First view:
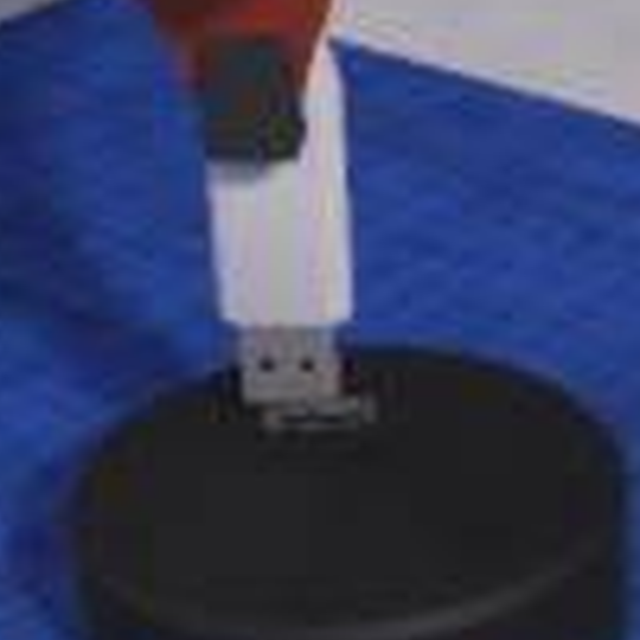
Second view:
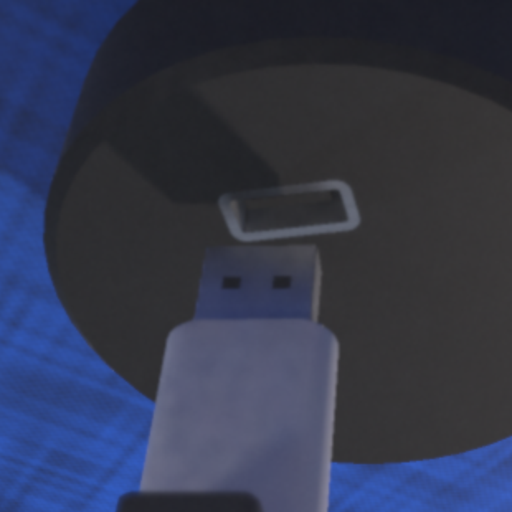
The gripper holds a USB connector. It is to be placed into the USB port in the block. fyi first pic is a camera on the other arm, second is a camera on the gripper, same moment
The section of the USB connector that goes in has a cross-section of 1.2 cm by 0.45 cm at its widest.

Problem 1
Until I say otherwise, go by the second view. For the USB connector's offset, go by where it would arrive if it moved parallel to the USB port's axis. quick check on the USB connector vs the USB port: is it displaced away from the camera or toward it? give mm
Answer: away from the camera, 3.3 mm
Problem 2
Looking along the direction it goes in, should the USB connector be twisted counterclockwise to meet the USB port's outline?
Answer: Yes.
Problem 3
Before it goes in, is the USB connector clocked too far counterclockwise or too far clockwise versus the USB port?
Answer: clockwise
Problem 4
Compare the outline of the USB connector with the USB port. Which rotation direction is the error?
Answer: Clockwise
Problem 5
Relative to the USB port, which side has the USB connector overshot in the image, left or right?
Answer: Left
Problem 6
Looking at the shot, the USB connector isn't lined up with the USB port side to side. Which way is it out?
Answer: Left
